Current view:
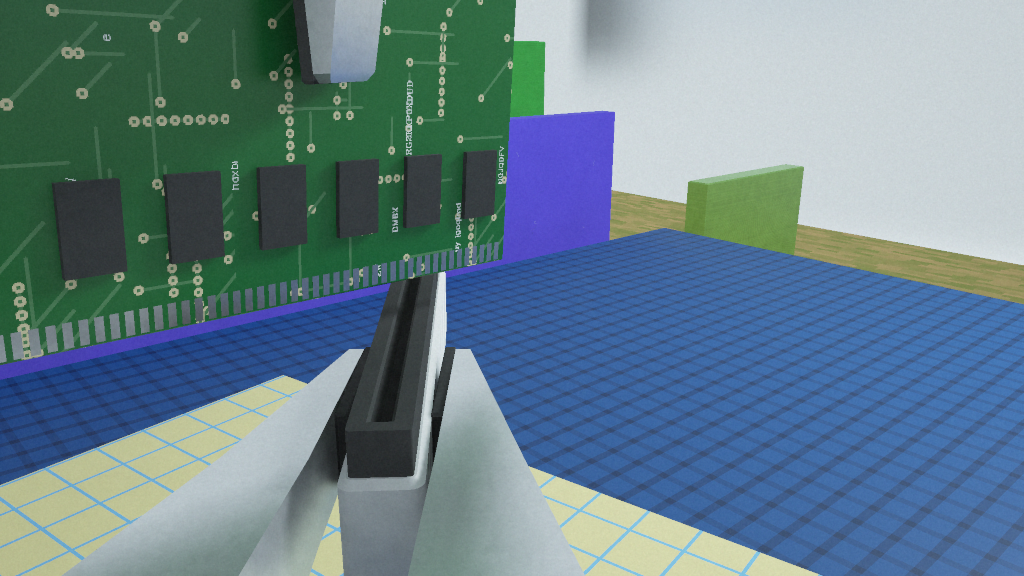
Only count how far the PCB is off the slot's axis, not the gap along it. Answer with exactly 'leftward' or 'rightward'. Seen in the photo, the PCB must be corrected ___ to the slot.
rightward
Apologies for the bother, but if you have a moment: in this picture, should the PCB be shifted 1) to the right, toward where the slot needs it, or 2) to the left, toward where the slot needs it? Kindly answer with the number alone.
1
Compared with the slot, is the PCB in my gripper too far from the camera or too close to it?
It's too close to the camera.
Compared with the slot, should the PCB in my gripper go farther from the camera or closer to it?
It should go farther from the camera.
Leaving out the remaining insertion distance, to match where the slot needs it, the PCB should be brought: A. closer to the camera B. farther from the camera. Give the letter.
B
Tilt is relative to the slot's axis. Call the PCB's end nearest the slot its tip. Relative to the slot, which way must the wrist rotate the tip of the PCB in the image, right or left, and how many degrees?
Right, 3 degrees
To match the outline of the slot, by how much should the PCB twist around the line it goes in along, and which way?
Anticlockwise, 47°.
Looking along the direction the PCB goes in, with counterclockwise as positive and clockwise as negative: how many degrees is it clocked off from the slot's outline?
-47°
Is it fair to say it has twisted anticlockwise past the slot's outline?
No
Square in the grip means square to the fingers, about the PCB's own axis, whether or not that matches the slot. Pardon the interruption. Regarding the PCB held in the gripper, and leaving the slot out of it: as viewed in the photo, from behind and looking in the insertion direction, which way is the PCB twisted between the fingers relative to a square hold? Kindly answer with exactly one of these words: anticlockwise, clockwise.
clockwise
